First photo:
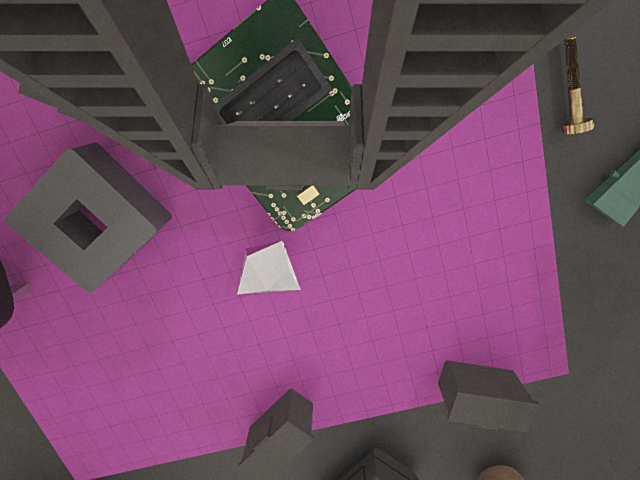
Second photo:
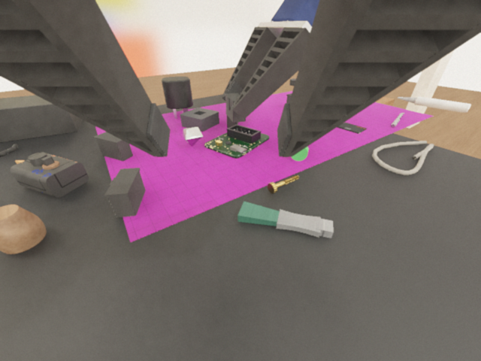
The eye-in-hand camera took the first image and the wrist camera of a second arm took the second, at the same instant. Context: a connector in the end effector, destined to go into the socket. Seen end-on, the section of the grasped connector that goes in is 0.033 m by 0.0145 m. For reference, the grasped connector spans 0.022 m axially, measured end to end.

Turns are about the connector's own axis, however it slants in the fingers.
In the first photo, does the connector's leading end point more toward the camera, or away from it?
away
